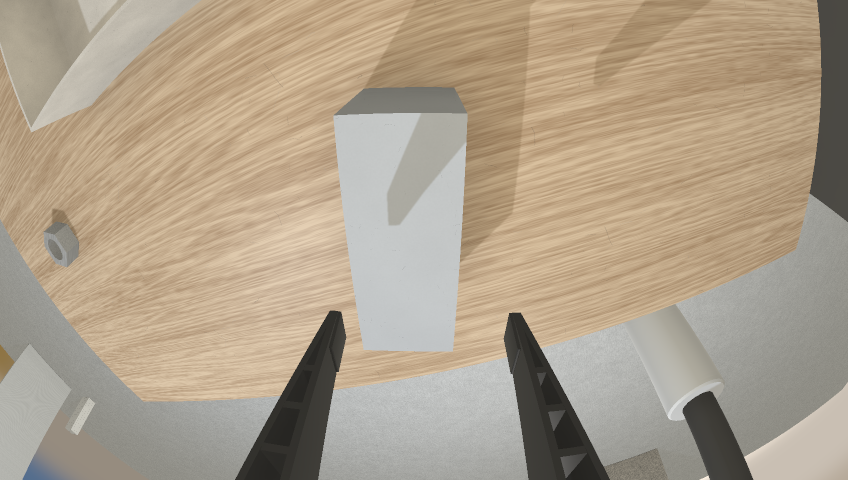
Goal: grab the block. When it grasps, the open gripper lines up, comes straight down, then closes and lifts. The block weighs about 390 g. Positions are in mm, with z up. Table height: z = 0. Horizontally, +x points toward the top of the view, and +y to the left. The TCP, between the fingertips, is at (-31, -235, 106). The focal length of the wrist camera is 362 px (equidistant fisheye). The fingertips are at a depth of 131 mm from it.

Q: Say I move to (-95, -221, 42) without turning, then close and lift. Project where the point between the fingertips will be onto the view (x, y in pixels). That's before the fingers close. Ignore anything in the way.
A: (402, 323)

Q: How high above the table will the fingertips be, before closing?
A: 42 mm

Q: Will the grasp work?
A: No.

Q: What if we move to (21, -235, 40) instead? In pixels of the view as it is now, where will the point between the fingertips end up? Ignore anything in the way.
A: (426, 136)

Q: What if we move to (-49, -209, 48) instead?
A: (376, 270)

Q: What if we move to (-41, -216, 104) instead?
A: (376, 339)

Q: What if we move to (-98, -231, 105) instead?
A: (415, 415)

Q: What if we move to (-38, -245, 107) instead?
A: (450, 340)

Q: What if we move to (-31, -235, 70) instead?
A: (425, 267)

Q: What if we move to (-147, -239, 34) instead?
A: (430, 365)

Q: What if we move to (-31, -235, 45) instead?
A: (425, 239)
